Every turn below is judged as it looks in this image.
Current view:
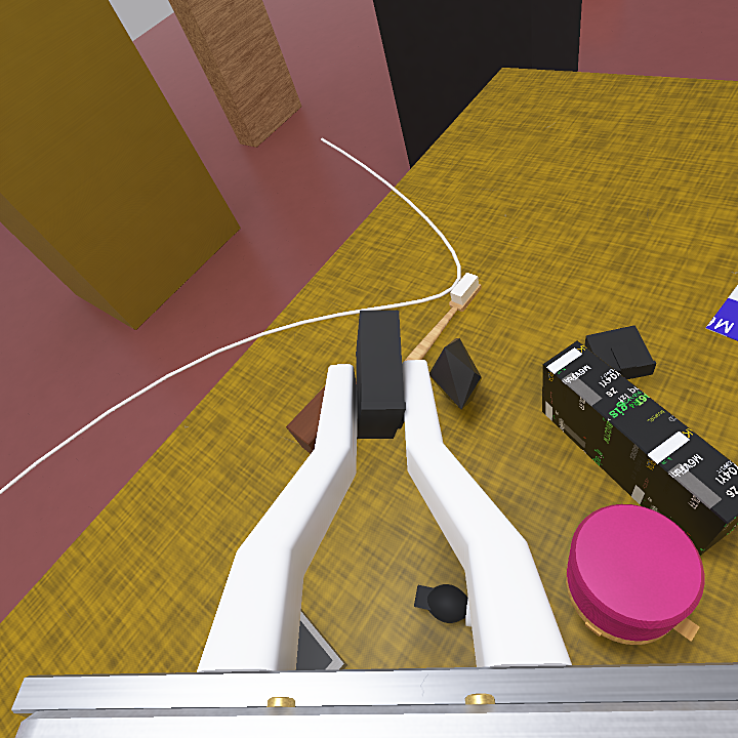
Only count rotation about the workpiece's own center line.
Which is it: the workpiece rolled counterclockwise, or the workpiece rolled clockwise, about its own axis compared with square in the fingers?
Clockwise
